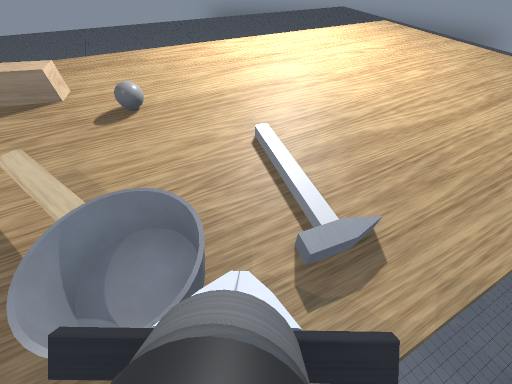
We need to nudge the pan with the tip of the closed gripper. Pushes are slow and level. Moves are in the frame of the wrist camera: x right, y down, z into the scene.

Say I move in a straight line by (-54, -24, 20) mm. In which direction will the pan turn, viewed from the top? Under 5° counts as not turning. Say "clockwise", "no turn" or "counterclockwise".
counterclockwise
